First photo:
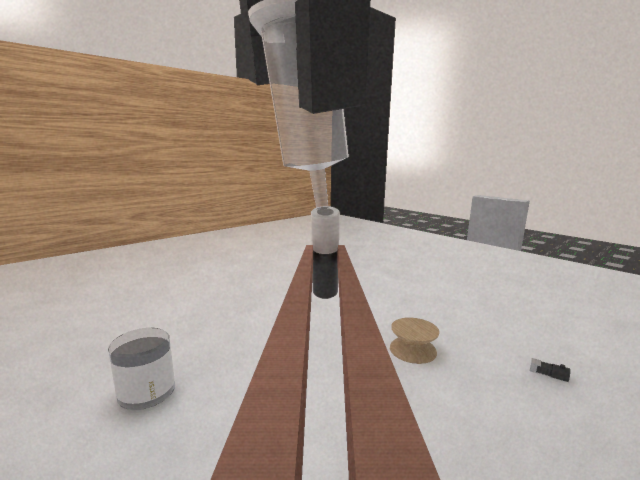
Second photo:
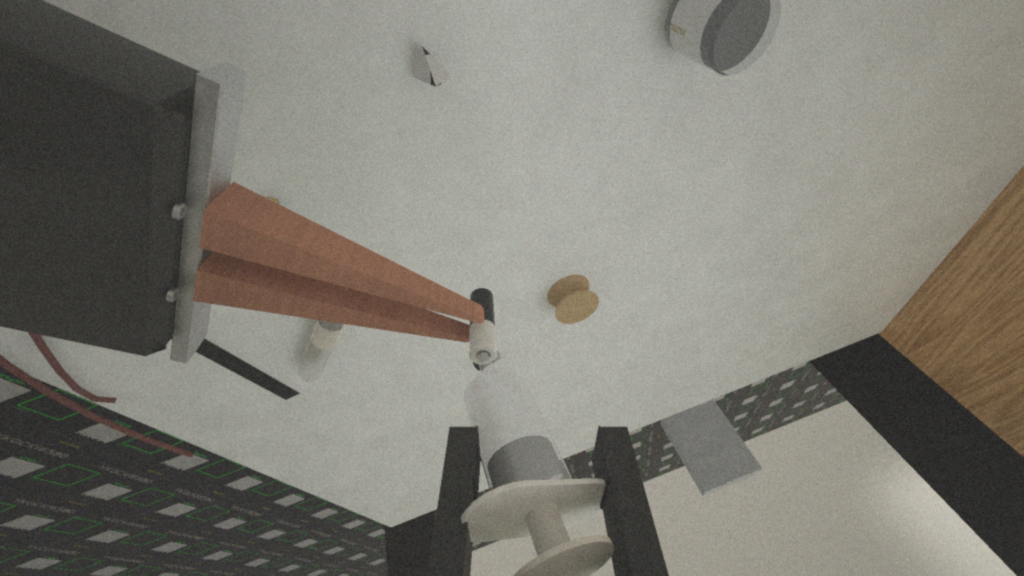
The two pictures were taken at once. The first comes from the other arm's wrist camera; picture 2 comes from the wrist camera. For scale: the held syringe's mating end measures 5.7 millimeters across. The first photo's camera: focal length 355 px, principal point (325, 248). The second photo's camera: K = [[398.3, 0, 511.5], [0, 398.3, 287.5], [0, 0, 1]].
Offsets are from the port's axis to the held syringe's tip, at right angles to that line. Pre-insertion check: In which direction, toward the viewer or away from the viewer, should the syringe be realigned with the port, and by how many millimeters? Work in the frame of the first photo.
Away from the viewer, 0.7 mm
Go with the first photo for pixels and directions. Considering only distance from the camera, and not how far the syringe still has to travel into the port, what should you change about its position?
Move it farther from the camera
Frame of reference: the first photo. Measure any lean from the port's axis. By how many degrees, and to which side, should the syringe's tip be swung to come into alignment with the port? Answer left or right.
7.5 degrees, left
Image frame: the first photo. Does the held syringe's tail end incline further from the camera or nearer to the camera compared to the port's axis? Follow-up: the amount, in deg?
Further, 12.2 deg
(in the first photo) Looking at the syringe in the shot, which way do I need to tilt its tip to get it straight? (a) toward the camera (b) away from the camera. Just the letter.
b
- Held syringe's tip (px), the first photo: (322, 208)
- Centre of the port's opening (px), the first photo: (325, 211)
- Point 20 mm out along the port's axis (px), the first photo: (325, 159)
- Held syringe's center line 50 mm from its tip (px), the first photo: (302, 60)
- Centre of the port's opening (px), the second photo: (482, 355)
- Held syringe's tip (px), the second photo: (482, 356)
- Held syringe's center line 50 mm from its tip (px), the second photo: (526, 473)
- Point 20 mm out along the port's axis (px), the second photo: (483, 396)
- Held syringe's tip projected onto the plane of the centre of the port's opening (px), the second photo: (482, 353)
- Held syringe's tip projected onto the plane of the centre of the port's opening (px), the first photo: (322, 212)
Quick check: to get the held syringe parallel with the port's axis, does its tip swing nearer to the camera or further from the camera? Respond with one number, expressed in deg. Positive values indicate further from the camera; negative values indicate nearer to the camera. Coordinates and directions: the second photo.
-1.2
